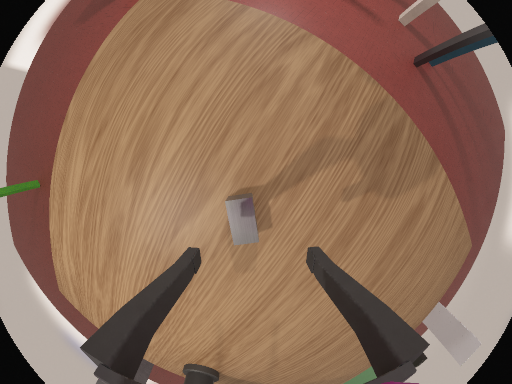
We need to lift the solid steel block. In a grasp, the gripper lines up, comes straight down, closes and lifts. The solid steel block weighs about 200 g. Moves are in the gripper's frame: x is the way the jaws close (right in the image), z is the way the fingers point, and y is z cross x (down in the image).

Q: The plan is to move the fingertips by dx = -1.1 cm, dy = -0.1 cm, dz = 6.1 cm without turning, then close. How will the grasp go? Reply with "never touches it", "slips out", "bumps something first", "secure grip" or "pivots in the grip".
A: secure grip

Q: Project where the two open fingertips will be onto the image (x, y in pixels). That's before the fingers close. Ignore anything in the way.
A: [206, 223] and [279, 223]

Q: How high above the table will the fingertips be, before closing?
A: 1.4 cm

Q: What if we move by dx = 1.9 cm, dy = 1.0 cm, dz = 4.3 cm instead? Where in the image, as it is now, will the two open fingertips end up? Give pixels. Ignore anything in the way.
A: [234, 242] and [312, 239]

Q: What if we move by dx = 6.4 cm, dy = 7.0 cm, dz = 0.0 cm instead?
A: [284, 319] and [357, 306]
